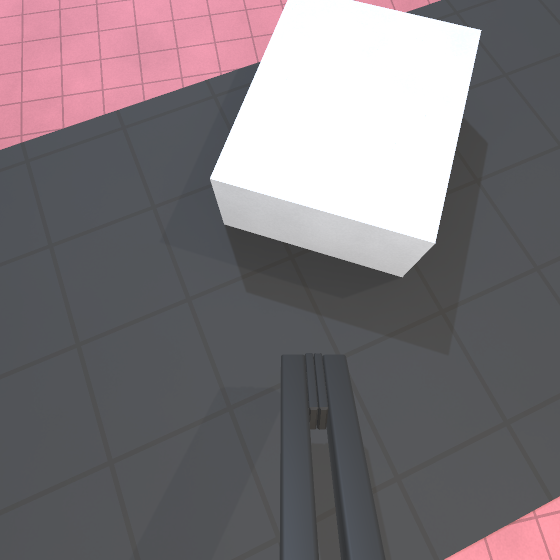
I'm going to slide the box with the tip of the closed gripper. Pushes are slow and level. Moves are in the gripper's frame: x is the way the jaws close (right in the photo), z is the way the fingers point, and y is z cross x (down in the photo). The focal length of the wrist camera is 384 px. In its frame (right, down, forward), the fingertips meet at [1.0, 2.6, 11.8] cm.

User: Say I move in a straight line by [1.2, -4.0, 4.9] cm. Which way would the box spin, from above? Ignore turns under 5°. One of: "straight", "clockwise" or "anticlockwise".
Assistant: straight
